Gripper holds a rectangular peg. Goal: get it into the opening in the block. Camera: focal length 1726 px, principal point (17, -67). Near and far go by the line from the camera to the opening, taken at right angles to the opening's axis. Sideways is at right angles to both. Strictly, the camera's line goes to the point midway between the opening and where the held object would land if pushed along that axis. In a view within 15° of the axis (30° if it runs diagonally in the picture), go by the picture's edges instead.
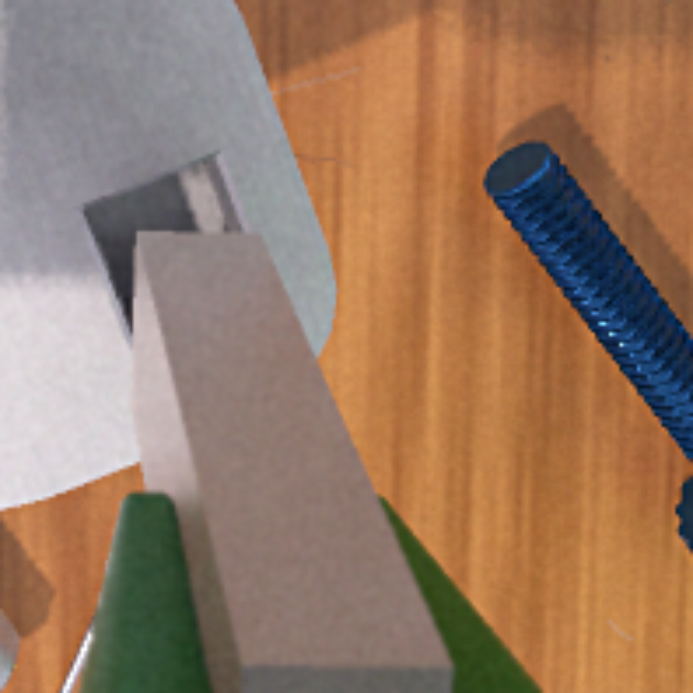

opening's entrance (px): (184, 274)
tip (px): (194, 319)
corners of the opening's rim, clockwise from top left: (82, 212), (216, 159), (283, 336), (152, 388)
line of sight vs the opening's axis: 23°
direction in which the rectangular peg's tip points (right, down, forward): [-0.02, -0.18, 0.98]
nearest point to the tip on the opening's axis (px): (198, 304)
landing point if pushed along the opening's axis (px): (181, 288)
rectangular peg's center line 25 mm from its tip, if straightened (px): (255, 456)

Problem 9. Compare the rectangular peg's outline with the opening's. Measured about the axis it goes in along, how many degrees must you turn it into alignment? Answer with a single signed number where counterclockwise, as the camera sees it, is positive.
+22 degrees

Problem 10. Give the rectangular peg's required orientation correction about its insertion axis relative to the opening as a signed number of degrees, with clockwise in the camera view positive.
-22°
